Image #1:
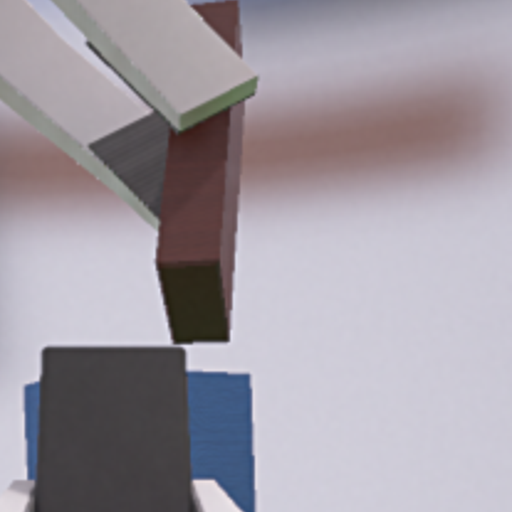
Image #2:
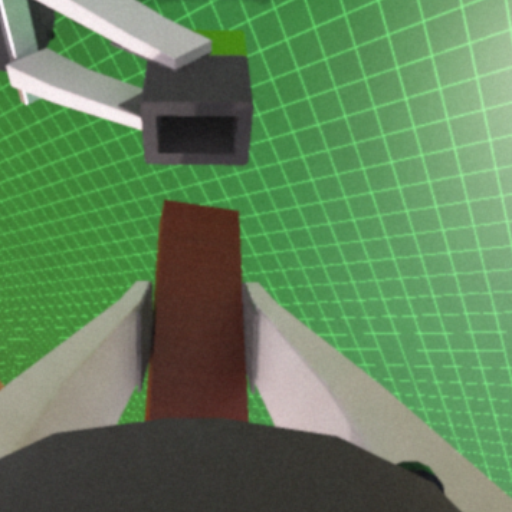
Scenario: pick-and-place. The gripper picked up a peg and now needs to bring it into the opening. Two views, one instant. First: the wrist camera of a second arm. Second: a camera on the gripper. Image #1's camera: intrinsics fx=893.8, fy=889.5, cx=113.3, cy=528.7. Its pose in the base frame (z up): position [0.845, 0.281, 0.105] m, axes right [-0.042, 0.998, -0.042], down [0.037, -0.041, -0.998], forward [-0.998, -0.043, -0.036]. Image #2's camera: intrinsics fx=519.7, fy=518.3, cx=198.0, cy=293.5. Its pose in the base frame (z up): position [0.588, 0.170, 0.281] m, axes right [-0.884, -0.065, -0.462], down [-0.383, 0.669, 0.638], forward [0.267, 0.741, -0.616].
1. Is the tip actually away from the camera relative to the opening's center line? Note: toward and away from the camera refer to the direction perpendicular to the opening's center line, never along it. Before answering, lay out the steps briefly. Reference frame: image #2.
Image #2: tip at (198, 216), opening at (196, 135)
Image #1: tip at (194, 307), opening at (113, 405)
Let g be the gap along the axis, d the offset away from image #2's camera, and s the offset to the right in image #2
s ≈ 1.1 mm
In image #2 it looks 28.3 mm out along the axis: 0.53 g + 0.85 d = 28.3
In image #1 it looks 21.0 mm out along the axis: 0.84 g - 0.55 s = 21.0
Solving: g = 25.7 mm, d = 17.3 mm
Final answer: Yes
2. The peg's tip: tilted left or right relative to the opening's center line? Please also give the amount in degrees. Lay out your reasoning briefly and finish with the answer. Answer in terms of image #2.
Tip at (198, 216)
50 mm back along its center line: (196, 334)
If it were straight, that would be at (197, 324)
The difference has a component of 0.6 px left
At about 3.26 px/mm, that's 0.6 / 3.26 = 0.2 mm
Its back end leans asin(0.2 / 50) = 0° that way
Final answer: 0°
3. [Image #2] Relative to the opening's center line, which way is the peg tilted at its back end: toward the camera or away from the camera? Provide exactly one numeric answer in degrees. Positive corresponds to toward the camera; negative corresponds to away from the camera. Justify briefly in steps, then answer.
If it were straight, the peg would be seen about 40° from end-on
It's seen about 47° from end-on
Its back end leans 47 - 40 = 7° away from the camera, so its tip points toward the camera
Final answer: -7
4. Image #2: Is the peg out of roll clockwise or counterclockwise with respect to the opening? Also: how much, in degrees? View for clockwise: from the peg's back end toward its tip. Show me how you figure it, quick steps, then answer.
Across its tip, its midline runs from (163, 211) to (232, 221)
Matched to the opening, that would run from (163, 215) to (233, 216)
So it's rolled about 11° clockwise
Final answer: Clockwise, 11°
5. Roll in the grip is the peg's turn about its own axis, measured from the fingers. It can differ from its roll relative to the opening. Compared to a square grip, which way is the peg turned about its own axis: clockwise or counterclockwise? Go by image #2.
Clockwise
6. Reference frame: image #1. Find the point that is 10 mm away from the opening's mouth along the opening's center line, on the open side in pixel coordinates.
(113, 364)
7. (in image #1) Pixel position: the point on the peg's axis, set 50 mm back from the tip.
(208, 141)
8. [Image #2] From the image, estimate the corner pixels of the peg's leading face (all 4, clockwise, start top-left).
(166, 199), (236, 210), (228, 231), (161, 222)
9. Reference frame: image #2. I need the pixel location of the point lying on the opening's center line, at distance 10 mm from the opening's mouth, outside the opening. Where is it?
(196, 150)
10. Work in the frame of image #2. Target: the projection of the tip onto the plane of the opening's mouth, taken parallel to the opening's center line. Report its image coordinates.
(198, 174)
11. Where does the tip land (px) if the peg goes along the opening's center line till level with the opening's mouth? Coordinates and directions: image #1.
(198, 407)
